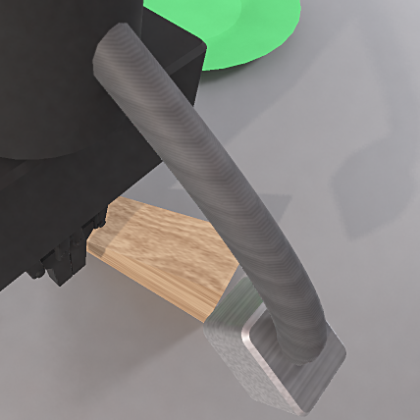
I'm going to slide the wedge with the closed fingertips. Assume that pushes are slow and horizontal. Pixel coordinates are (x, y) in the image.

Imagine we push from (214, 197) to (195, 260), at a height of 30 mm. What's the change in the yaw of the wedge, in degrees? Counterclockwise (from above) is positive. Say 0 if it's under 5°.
-29
